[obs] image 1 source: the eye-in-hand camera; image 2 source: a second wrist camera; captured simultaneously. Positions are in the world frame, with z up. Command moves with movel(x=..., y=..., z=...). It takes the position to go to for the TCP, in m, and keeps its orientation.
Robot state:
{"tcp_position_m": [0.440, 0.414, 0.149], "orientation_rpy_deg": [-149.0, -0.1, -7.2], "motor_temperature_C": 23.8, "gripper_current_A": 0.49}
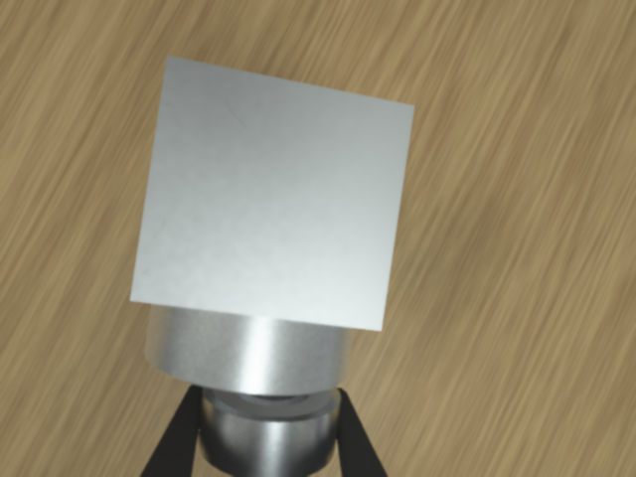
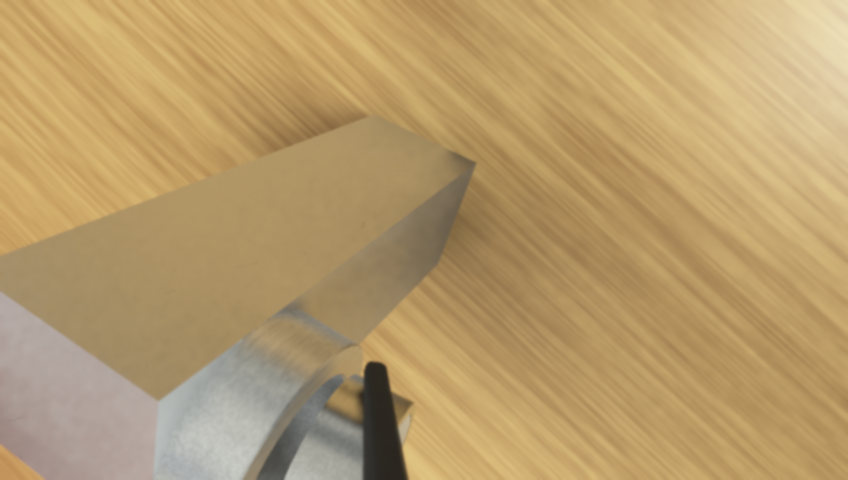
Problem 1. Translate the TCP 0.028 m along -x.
movel(x=0.412, y=0.414, z=0.149)
